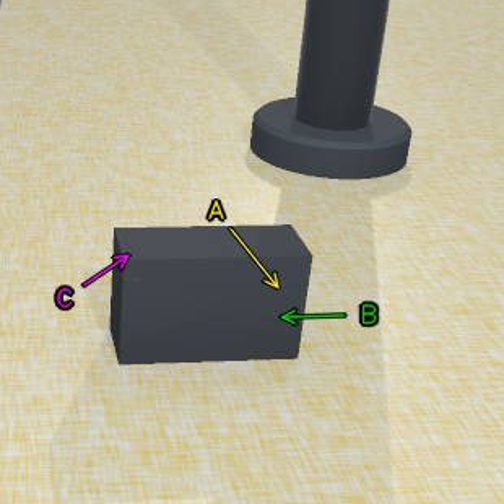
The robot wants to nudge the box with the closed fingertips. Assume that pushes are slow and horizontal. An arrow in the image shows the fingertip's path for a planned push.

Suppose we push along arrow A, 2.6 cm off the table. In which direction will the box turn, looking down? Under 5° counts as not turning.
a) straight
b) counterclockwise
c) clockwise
c
